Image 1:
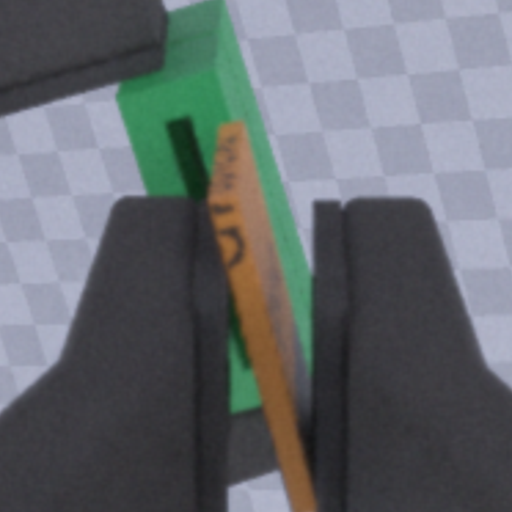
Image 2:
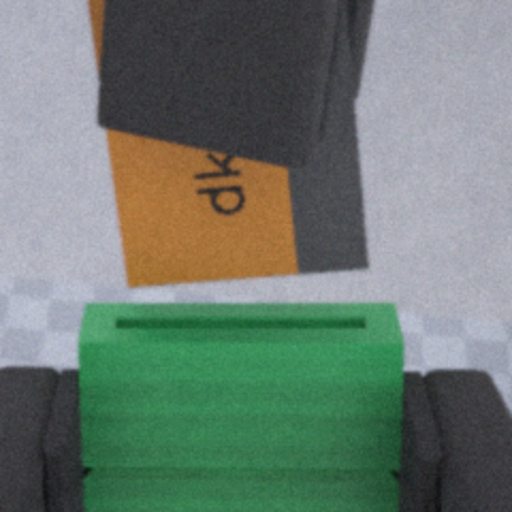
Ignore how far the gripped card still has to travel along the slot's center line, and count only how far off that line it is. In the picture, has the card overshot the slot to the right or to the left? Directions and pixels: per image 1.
It has overshot to the right.
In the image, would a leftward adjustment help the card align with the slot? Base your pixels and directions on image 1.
Yes
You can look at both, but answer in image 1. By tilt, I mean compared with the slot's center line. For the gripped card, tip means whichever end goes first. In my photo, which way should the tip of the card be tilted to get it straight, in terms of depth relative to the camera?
Toward the camera
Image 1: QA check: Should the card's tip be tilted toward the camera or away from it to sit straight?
The tip should be tilted 6° toward the camera.
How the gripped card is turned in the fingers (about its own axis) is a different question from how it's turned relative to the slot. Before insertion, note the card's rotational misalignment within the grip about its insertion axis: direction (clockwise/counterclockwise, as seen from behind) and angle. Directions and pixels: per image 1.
Counterclockwise, 14°
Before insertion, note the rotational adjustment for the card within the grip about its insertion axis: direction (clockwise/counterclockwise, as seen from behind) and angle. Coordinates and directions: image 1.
Clockwise, 14°
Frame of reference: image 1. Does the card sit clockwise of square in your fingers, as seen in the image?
No
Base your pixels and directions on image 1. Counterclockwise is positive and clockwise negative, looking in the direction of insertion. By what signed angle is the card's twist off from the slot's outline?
-2°
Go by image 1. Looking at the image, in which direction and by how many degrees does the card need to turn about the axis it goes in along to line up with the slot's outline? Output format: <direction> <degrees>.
counterclockwise 2
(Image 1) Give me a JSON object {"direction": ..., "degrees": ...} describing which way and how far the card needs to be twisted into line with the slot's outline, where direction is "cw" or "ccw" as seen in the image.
{"direction": "ccw", "degrees": 2}
